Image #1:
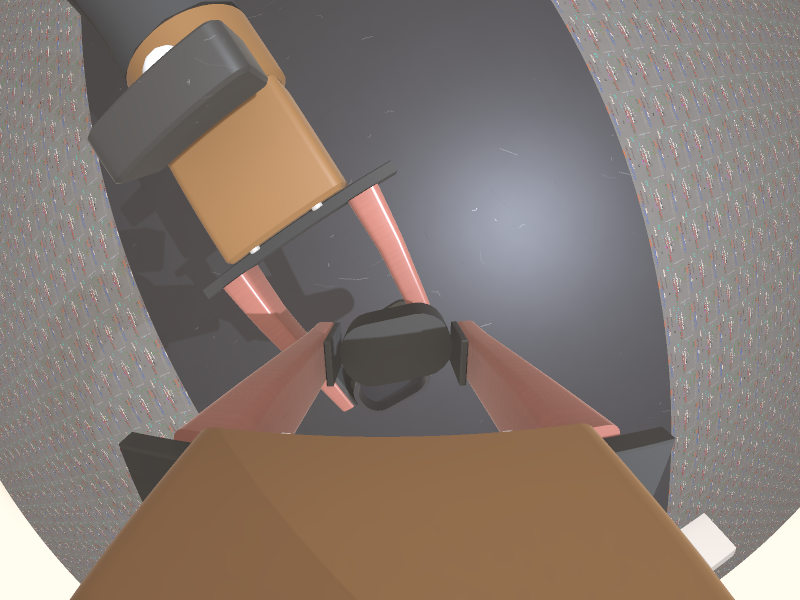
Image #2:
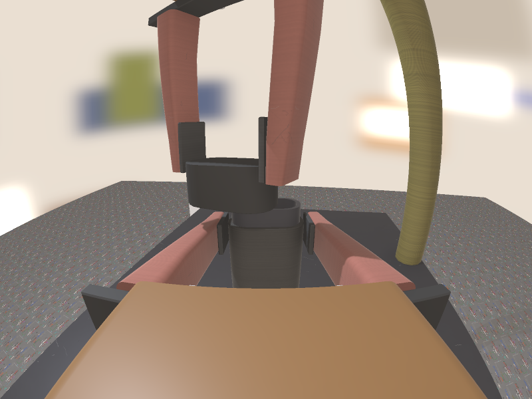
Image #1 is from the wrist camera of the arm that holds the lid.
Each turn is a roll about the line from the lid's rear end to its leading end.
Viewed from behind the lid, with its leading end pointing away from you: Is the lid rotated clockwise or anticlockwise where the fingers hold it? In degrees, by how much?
12.0 degrees anticlockwise
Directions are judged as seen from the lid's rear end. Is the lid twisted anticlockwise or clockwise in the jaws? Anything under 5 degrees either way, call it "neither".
anticlockwise
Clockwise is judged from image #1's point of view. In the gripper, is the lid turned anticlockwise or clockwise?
anticlockwise
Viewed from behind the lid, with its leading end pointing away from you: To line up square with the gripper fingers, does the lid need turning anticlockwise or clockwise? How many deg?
12.0 degrees clockwise
